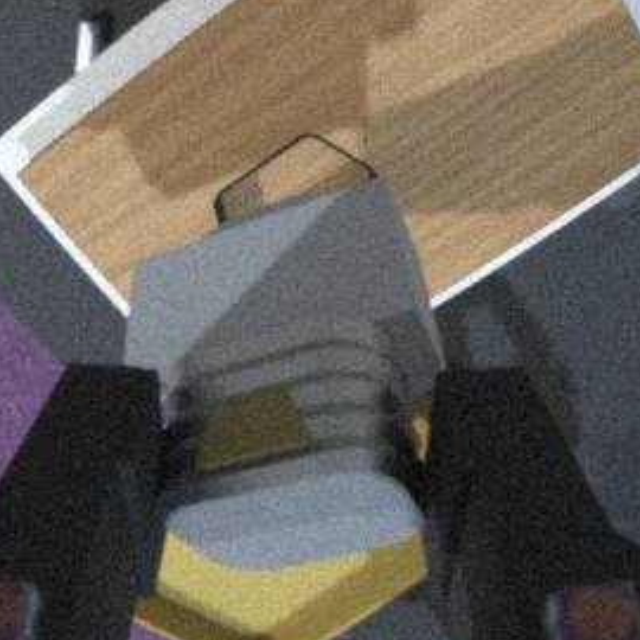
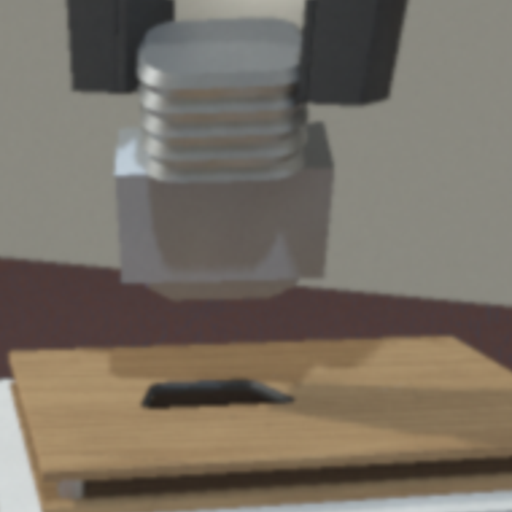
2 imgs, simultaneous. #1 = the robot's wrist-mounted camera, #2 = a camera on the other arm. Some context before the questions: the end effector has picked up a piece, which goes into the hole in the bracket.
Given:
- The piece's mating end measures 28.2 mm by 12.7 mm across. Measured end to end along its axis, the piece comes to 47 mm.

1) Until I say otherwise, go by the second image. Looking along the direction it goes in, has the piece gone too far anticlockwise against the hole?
No
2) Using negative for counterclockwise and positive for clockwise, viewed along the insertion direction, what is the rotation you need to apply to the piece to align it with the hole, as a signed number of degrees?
-13°
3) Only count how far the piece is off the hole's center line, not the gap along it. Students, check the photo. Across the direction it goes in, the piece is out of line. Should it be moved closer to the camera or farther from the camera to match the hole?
Closer
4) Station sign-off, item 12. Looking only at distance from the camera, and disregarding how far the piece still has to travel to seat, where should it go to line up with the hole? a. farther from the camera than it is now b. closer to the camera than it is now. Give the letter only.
b
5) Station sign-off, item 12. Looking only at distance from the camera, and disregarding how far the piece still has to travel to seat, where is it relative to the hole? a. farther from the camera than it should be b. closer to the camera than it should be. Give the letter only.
a
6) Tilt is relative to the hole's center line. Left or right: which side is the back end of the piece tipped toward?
Left
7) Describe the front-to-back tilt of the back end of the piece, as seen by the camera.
Leaning toward the camera
